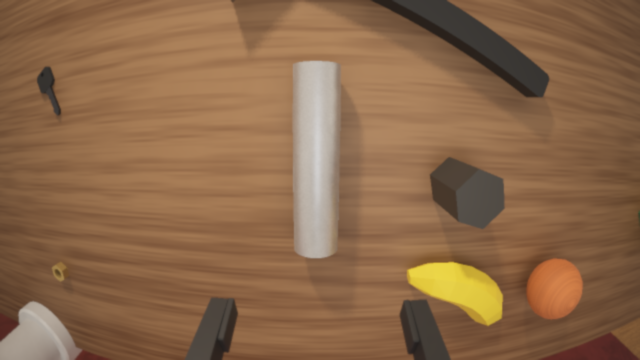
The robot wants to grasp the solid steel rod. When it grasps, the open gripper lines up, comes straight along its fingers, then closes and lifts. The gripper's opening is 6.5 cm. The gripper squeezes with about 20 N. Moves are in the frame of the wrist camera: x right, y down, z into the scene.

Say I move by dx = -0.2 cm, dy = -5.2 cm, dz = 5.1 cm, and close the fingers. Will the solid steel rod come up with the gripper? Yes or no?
No

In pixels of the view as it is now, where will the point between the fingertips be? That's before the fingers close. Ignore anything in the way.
(315, 175)

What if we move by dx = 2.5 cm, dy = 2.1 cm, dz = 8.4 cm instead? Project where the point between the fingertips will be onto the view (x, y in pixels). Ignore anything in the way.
(357, 286)

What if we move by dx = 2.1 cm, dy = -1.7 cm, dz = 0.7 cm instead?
(371, 262)

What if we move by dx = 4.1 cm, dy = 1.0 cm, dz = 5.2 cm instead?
(392, 286)
